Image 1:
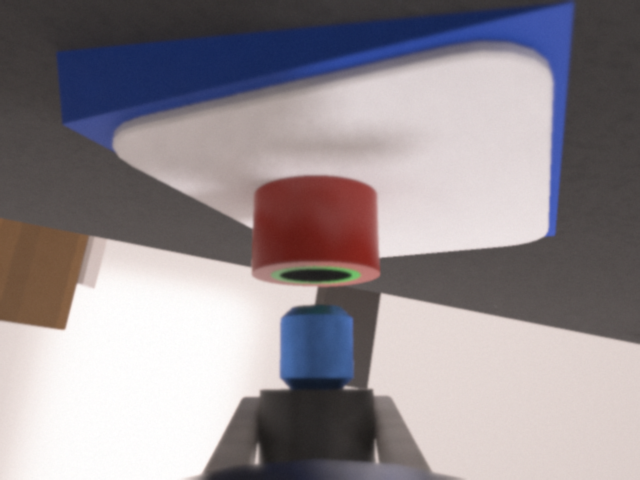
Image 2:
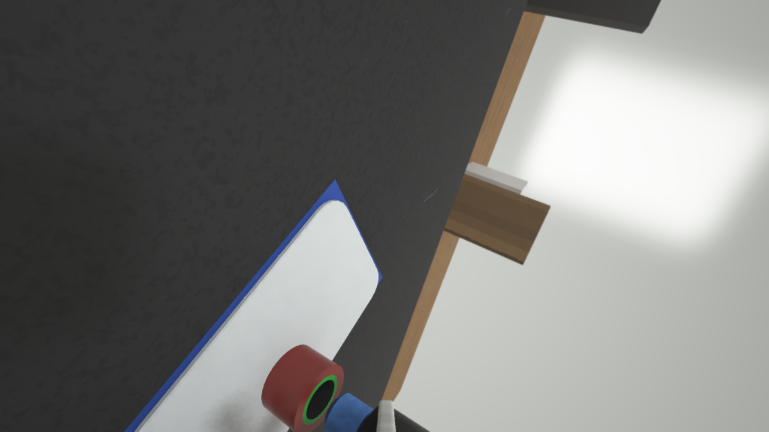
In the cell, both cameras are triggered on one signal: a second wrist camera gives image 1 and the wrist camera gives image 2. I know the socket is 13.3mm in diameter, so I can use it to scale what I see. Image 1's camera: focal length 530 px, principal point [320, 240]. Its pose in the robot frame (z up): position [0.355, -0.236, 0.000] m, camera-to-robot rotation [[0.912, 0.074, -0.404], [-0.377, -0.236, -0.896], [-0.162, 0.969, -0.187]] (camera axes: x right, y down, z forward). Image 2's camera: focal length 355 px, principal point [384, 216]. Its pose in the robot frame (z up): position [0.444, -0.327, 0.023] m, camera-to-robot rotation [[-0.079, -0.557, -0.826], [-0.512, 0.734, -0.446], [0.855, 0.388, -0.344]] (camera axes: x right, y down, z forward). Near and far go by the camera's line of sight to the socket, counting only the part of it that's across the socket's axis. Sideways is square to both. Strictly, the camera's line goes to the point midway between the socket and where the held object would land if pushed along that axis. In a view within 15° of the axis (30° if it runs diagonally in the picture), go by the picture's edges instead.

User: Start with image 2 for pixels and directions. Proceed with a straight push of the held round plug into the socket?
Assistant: Yes. It's lined up and straight, so guide it straight in.
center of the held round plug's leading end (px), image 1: [316, 308]
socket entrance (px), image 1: [315, 275]
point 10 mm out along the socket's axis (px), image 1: [315, 330]
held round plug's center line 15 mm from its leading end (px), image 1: [316, 395]
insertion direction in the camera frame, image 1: [0.00, -0.97, 0.26]
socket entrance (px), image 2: [320, 399]
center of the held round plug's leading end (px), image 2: [334, 409]
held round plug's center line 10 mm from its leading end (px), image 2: [359, 427]
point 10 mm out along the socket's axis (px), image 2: [344, 416]
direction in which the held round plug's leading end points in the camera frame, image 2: [-0.83, -0.28, 0.49]
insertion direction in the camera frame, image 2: [-0.83, -0.28, 0.49]
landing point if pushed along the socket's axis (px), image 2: [320, 399]
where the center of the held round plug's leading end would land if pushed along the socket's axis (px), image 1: [316, 275]
